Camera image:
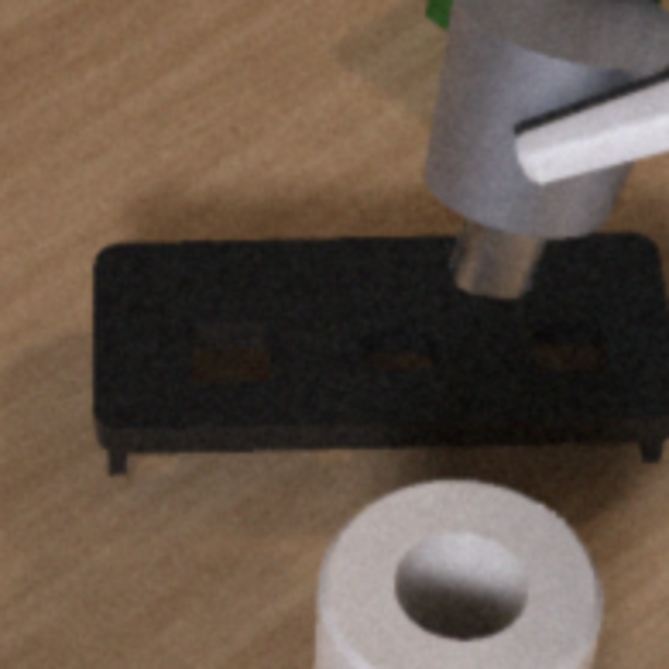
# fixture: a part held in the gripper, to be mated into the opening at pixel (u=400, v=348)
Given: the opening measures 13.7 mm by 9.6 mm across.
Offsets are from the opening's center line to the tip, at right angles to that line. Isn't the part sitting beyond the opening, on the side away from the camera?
No

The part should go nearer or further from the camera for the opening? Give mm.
Further, 5.6 mm.

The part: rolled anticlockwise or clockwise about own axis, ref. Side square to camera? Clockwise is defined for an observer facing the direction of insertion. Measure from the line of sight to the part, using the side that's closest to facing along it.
anticlockwise

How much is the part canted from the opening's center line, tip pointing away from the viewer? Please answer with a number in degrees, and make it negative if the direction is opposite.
-15

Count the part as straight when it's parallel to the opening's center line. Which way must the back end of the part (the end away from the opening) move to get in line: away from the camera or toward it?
Toward it

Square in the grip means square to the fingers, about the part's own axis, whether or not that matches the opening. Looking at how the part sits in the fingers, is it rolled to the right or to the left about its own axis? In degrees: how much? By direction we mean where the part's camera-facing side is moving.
1 deg left

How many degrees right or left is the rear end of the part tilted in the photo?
10° right.

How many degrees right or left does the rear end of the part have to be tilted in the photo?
10° left.
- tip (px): (488, 281)
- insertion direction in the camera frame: [0.00, 0.59, 0.81]
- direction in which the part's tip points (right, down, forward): [-0.20, 0.74, 0.64]
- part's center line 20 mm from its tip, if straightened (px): (499, 187)
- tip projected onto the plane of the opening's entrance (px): (476, 381)
